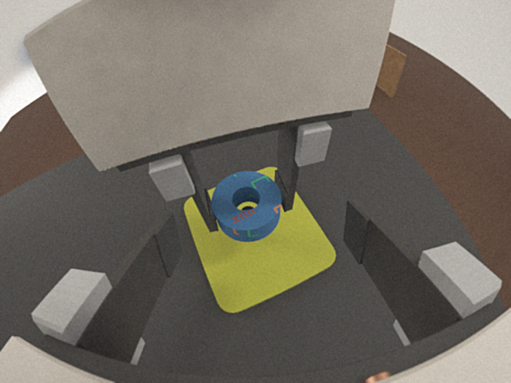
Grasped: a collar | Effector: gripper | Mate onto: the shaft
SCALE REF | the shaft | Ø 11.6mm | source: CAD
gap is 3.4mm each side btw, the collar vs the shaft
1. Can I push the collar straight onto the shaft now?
Yes. It's lined up and straight, so guide it straight on.

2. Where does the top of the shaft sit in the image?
x=248, y=212

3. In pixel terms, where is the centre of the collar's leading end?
x=248, y=212

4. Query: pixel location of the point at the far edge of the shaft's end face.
x=247, y=205

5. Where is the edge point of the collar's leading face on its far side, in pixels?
x=244, y=187

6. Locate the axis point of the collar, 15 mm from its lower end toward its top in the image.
x=246, y=201

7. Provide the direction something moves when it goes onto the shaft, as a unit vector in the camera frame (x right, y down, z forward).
[0.04, 0.59, 0.81]

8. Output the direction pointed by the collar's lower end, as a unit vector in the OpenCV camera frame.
[0.04, 0.59, 0.81]

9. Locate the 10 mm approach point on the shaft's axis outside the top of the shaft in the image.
x=247, y=205

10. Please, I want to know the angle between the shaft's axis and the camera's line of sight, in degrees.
30°

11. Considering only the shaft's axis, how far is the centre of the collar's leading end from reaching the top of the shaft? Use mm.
0.1 mm

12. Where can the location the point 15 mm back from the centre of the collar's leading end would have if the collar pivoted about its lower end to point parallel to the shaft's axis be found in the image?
x=246, y=201

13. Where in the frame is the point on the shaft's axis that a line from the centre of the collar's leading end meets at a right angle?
x=248, y=212

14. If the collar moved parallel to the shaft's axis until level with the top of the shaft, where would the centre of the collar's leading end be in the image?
x=248, y=212

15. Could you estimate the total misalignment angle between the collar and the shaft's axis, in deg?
0°
